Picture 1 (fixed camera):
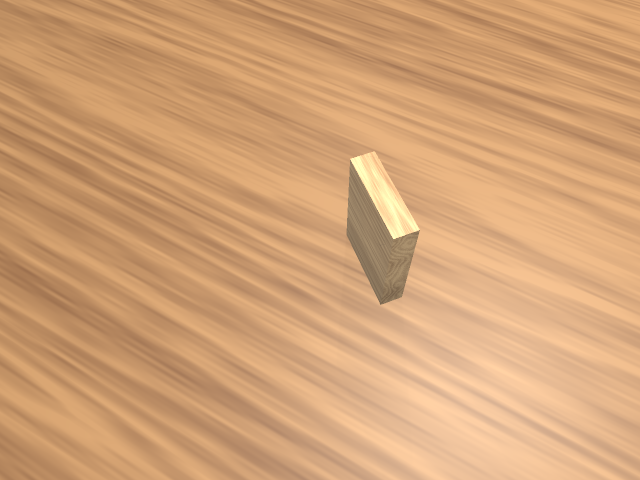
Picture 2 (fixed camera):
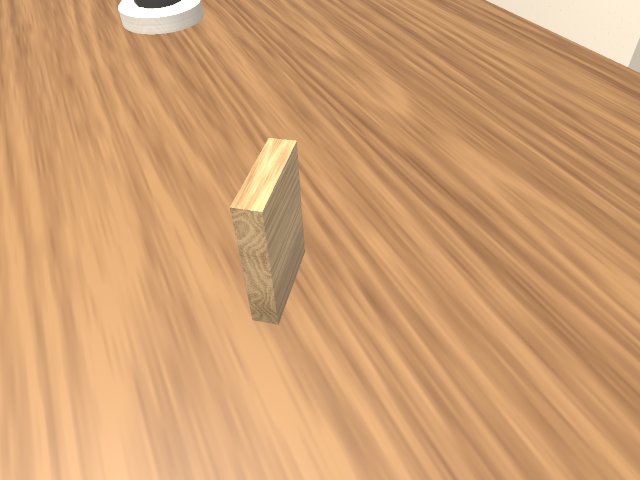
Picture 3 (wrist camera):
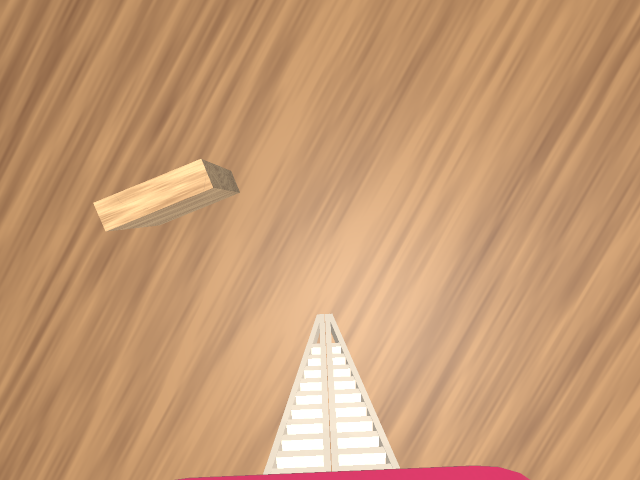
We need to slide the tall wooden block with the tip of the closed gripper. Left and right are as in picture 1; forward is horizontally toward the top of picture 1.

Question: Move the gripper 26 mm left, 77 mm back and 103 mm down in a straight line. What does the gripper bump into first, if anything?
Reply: Nothing
